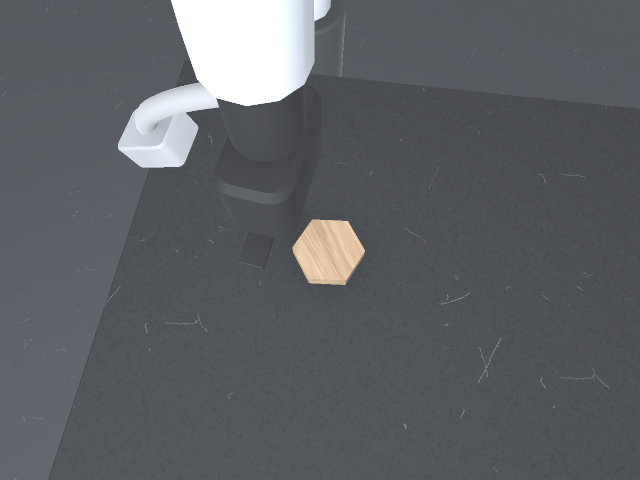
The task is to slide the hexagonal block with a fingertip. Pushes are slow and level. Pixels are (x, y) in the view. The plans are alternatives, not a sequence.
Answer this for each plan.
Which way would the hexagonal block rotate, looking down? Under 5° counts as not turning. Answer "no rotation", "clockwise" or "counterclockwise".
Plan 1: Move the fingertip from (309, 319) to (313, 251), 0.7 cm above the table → clockwise
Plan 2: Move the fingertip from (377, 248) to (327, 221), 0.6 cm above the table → counterclockwise
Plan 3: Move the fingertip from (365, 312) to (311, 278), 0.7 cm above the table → clockwise
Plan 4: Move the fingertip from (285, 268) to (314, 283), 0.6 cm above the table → counterclockwise
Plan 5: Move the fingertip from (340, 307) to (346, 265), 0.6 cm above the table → counterclockwise
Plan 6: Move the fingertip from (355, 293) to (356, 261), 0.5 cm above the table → counterclockwise
